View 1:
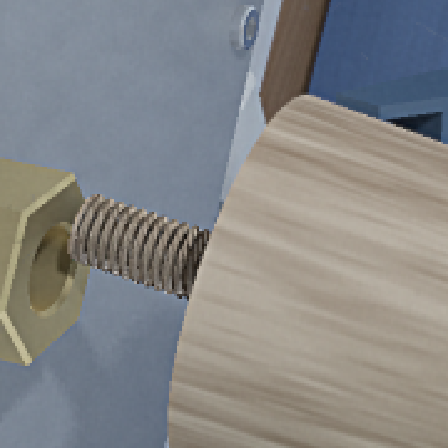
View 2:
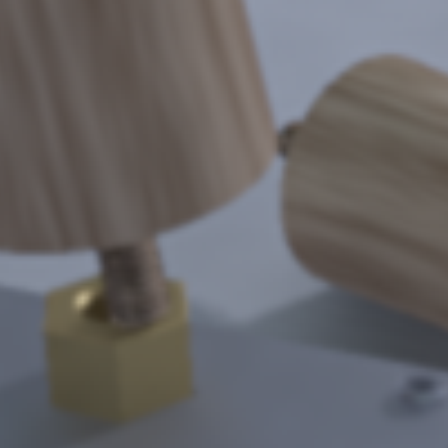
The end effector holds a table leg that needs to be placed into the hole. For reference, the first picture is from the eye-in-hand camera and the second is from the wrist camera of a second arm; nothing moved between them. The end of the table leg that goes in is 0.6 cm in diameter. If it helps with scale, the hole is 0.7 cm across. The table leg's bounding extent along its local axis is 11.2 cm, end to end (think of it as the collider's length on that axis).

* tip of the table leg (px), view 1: [84, 227]
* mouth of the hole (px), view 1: [54, 269]
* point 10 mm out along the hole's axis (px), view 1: [164, 294]
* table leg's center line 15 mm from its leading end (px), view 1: [251, 283]
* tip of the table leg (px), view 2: [141, 309]
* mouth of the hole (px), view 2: [115, 302]
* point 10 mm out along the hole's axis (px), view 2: [108, 209]
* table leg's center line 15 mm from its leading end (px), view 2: [107, 169]
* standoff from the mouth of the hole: 0.9 mm
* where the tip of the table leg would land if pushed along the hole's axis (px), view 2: [141, 318]
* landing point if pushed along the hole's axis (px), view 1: [74, 225]
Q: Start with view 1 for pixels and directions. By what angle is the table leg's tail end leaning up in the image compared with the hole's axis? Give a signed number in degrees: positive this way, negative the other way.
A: -6
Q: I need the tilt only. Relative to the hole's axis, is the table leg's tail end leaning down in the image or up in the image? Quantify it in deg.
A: 6° down
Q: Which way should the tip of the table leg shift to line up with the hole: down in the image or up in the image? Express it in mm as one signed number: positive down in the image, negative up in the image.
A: +3.8
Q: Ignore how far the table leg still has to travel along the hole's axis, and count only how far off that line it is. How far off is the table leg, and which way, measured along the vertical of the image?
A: 3.8 mm toward the top
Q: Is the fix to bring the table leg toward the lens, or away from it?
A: Toward the lens, 1.7 mm.
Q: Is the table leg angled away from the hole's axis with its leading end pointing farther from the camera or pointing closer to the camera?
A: closer
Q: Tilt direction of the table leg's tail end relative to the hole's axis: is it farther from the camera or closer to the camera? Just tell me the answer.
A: farther
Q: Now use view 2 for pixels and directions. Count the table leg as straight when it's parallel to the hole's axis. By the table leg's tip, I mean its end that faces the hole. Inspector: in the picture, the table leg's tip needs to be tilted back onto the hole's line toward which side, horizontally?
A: Left
